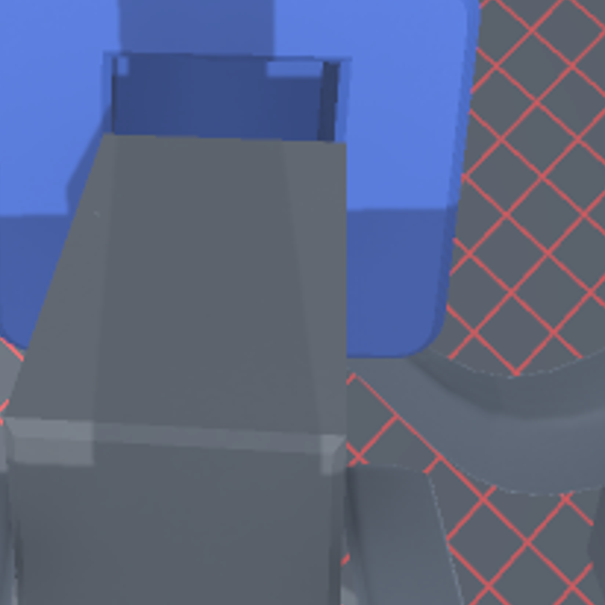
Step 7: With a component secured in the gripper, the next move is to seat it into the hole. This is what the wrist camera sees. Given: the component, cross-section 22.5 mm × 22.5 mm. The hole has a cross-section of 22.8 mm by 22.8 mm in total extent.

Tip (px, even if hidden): (225, 239)
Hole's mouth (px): (222, 166)
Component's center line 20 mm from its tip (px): (206, 362)
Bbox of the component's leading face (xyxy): [114, 138, 337, 336]
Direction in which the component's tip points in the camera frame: [0.10, -0.40, 0.91]

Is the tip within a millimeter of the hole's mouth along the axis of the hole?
No
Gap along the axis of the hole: 11.2 mm
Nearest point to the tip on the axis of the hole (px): (226, 219)
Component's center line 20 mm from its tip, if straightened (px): (234, 359)

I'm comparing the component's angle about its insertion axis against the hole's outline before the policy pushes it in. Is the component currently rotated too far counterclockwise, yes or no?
Yes.

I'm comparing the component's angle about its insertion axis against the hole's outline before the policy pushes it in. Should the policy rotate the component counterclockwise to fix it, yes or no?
No.

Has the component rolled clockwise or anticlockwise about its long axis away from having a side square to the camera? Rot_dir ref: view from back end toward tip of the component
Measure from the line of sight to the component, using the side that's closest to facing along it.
Anticlockwise

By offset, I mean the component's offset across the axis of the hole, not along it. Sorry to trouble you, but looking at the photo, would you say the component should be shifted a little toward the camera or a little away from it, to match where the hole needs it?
toward

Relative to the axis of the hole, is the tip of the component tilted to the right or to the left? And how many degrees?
7° right

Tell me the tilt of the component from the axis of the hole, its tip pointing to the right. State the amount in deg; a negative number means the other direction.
7
